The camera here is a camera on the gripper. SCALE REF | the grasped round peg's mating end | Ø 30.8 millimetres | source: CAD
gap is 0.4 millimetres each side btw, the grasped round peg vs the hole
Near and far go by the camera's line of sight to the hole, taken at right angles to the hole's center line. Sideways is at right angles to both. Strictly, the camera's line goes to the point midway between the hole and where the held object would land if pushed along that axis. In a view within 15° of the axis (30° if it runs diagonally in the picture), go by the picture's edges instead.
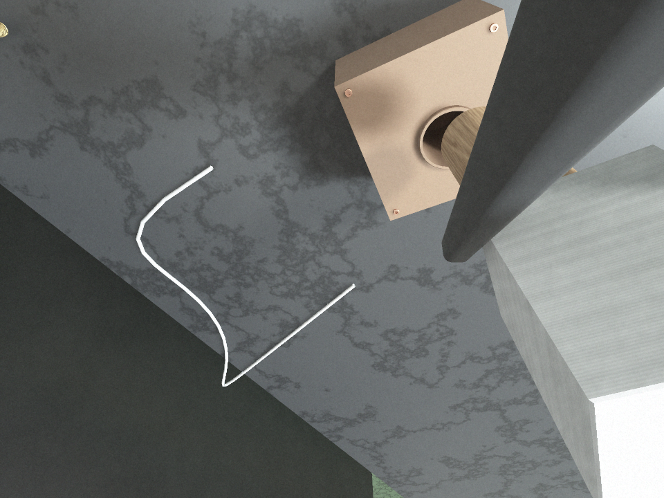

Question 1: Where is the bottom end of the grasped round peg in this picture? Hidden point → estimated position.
(474, 140)

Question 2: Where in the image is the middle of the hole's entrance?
(451, 140)

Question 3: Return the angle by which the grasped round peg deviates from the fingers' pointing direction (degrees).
60 deg

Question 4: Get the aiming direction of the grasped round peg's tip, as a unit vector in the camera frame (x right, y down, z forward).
[0.00, -0.58, 0.82]

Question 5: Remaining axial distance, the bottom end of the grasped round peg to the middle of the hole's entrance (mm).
35 mm

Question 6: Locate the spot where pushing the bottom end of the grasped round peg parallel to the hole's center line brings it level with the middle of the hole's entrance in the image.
(456, 113)

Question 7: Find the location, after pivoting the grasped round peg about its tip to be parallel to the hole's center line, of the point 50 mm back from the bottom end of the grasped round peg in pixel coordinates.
(514, 198)

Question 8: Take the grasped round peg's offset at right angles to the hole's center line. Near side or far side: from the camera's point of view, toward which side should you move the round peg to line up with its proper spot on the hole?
Far side

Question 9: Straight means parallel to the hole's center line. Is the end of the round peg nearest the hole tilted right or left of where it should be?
left

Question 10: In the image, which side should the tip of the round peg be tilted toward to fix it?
Right

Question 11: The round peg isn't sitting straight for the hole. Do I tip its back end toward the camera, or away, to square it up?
Away

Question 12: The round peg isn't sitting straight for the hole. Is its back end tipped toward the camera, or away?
Toward
